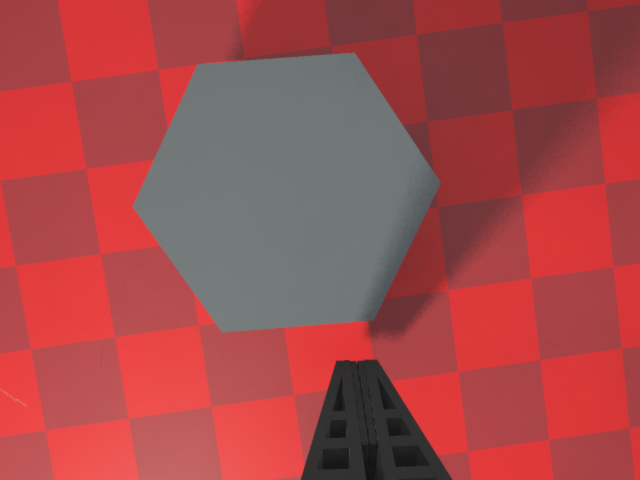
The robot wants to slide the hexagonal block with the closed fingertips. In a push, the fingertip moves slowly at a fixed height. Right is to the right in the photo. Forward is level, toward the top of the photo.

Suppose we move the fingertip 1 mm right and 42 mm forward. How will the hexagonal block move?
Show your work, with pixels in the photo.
The push goes from [356, 385] to [360, 229].
In the photo, it goes mostly up.
The center of mass is at [291, 197].
The push's line passes right of the center of mass.
Pushing up, right of the center of mass, turns it counterclockwise.
Answer: It slides, and turns counterclockwise by about 25° (seen from above).
